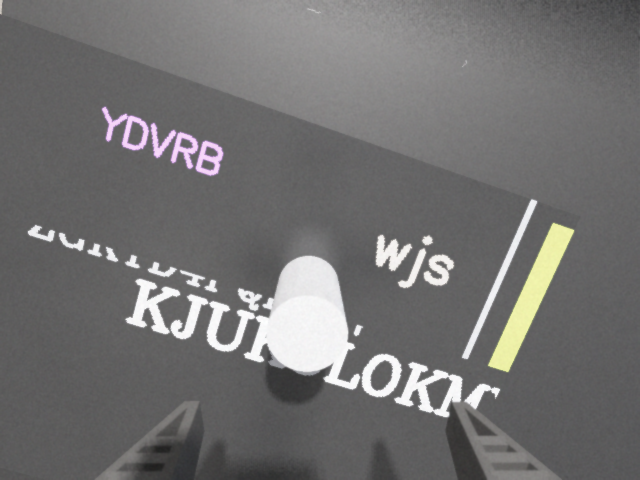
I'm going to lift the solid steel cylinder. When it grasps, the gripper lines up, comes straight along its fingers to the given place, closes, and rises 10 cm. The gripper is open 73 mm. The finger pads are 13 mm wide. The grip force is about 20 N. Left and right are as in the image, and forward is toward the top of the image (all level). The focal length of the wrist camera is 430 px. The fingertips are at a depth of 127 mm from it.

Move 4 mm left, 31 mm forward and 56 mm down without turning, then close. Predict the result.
It's held firmly, and lifts cleanly.
